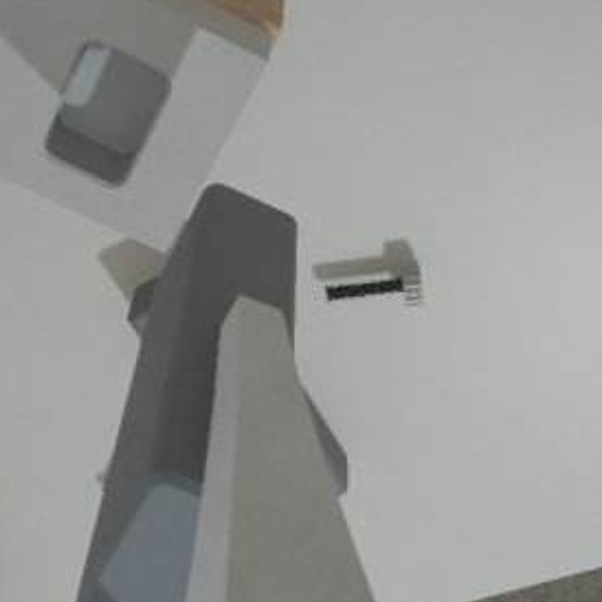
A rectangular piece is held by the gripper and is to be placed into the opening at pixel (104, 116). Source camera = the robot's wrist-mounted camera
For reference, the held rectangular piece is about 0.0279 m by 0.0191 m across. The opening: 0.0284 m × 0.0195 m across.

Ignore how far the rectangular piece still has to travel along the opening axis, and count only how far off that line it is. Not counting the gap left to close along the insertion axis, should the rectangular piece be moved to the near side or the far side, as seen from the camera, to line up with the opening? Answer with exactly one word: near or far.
near
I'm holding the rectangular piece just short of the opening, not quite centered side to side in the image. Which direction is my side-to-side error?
Rightward.
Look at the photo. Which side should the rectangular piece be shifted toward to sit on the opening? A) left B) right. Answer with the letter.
A
